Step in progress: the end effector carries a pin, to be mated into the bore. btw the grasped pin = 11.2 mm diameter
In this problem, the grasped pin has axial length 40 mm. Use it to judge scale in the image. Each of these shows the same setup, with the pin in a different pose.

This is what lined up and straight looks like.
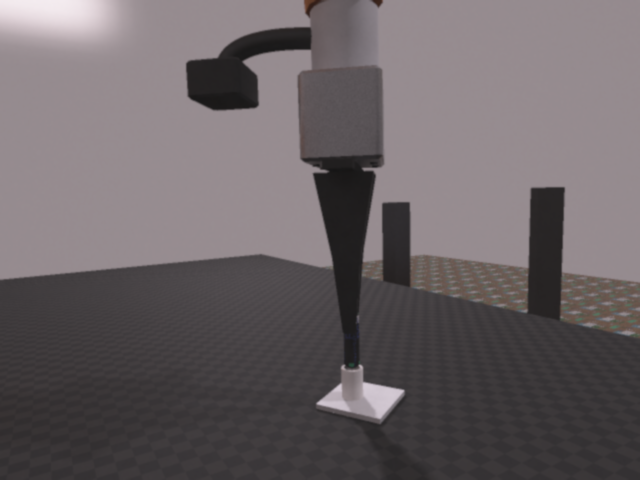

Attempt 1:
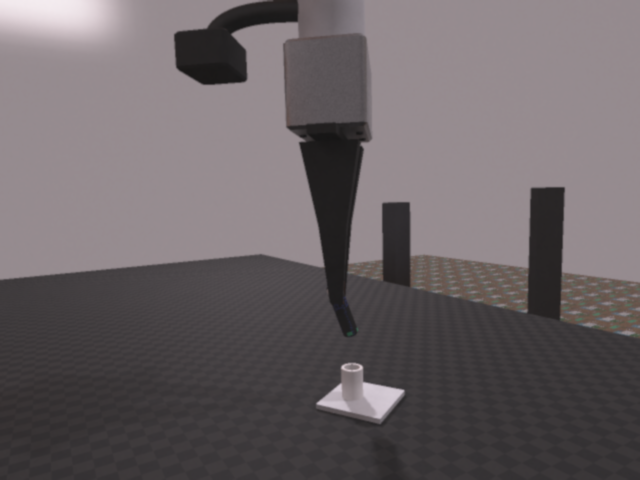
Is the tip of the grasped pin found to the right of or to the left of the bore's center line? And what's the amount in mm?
0.3 mm right

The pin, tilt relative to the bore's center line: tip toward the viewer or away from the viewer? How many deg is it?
1° toward

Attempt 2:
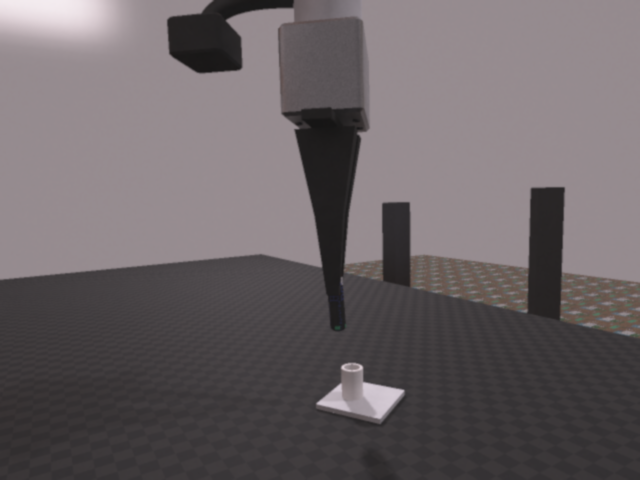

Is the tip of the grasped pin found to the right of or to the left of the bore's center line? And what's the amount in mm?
9.0 mm left

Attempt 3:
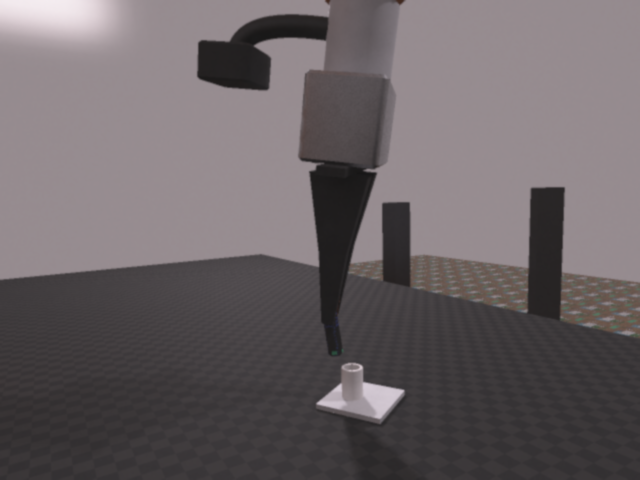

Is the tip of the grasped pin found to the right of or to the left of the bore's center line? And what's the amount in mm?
11.2 mm left

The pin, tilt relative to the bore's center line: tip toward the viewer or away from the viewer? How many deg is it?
7° toward
